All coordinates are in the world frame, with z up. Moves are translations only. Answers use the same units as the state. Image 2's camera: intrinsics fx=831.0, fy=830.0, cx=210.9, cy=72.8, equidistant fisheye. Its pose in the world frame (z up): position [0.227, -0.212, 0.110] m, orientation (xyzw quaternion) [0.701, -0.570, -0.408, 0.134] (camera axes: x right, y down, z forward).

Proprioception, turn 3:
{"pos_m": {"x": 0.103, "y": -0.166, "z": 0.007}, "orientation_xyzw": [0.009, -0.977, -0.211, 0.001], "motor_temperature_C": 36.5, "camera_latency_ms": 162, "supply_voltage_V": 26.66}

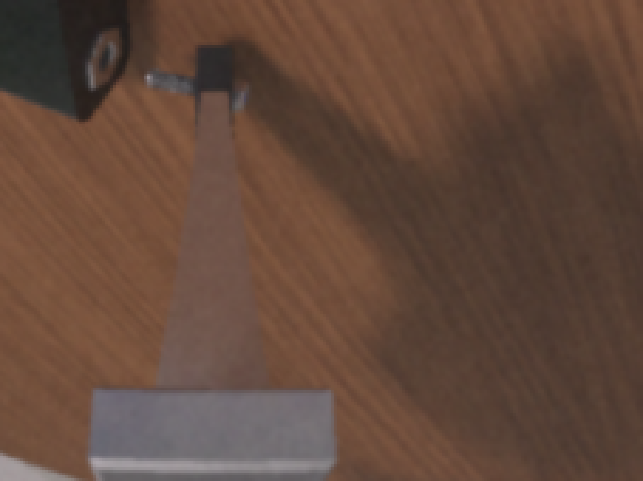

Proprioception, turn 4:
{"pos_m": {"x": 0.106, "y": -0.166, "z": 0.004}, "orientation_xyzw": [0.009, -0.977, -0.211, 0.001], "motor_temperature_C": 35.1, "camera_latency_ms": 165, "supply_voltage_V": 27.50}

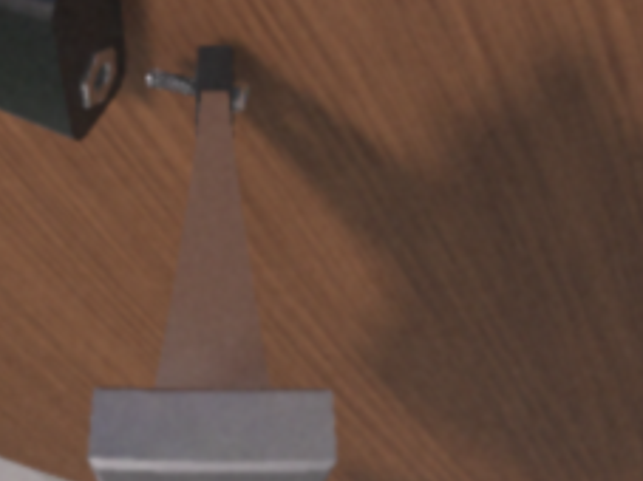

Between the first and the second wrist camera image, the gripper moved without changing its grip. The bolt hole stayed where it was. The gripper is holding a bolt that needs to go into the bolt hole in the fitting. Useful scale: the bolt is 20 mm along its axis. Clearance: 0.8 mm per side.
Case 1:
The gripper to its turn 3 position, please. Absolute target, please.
{"x": 0.103, "y": -0.166, "z": 0.007}
